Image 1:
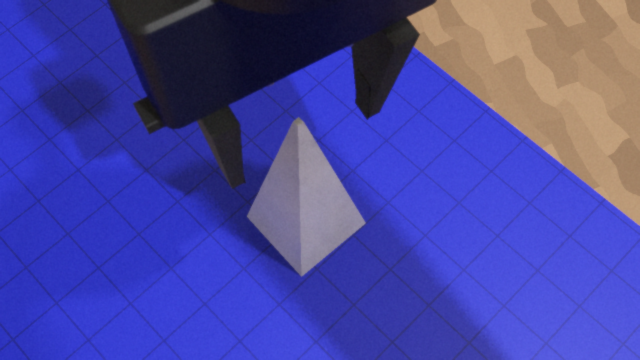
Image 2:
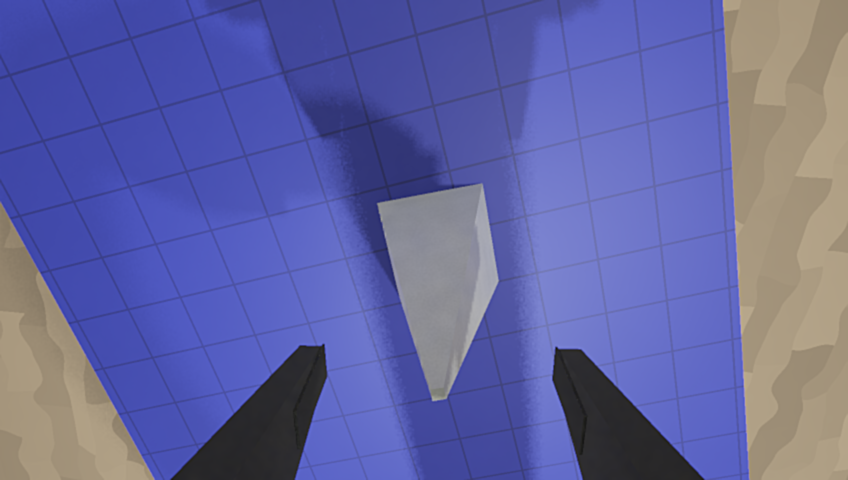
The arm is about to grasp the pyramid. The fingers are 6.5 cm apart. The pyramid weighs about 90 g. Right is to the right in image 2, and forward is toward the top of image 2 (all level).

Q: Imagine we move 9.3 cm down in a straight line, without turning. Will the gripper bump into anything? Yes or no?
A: Yes
